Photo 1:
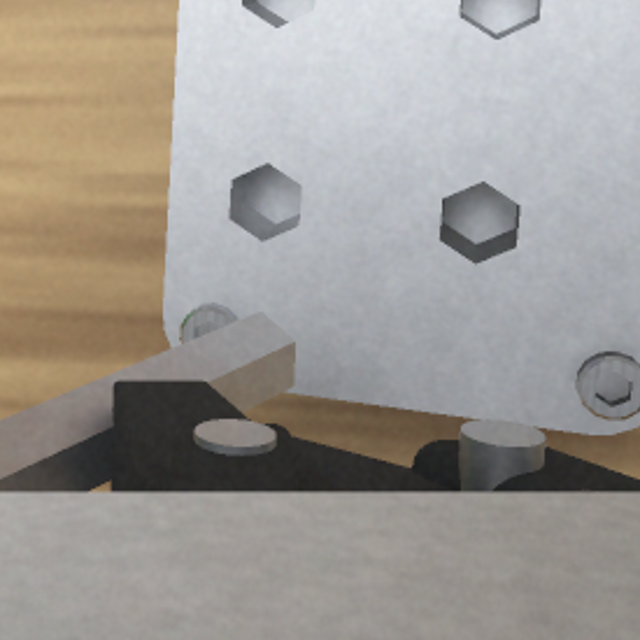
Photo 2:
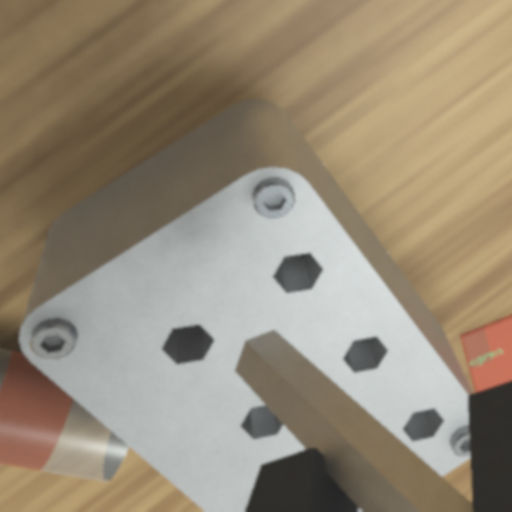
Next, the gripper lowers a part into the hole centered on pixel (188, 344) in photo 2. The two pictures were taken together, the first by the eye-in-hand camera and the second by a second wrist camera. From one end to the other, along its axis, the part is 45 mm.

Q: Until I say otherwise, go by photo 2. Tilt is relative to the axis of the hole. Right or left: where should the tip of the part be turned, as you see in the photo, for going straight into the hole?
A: right

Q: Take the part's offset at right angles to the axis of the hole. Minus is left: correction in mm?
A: -10.1 mm

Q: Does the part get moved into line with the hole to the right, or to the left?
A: left

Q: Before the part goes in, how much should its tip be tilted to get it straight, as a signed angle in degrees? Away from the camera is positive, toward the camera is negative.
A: -14°

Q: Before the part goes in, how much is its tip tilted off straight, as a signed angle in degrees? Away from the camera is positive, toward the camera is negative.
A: +14°

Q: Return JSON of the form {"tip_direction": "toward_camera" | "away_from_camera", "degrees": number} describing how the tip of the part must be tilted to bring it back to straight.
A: {"tip_direction": "toward_camera", "degrees": 14}

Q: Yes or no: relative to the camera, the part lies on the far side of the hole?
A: No

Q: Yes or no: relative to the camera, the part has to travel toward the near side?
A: No
